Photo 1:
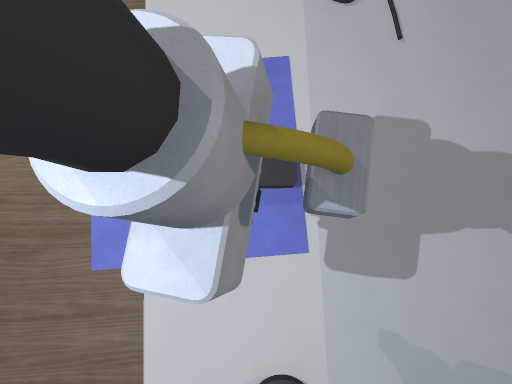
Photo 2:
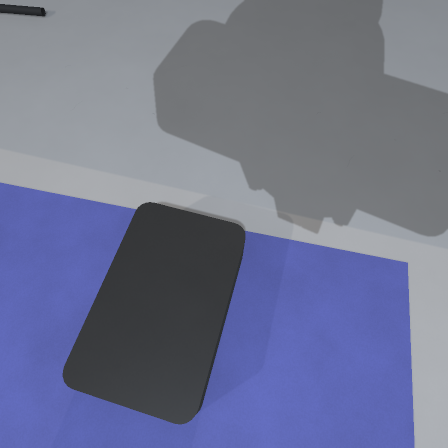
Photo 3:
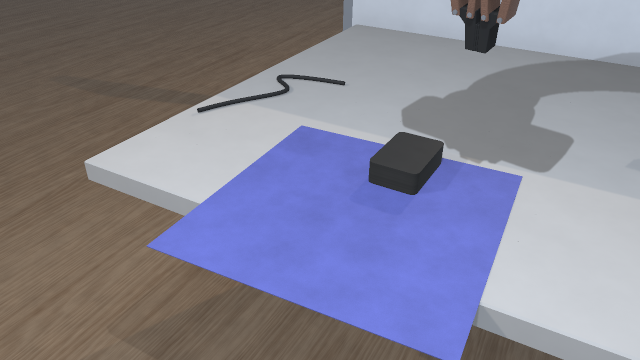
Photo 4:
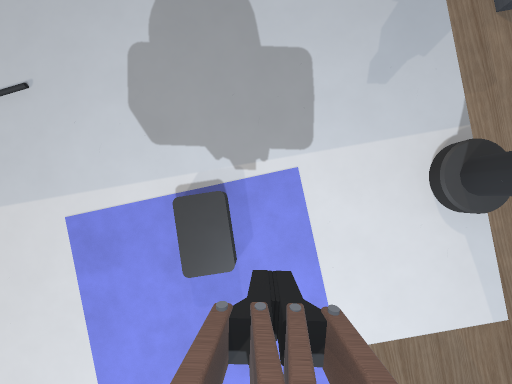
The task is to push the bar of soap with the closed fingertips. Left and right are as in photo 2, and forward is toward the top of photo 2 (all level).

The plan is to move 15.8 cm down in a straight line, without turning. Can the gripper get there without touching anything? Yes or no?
Yes
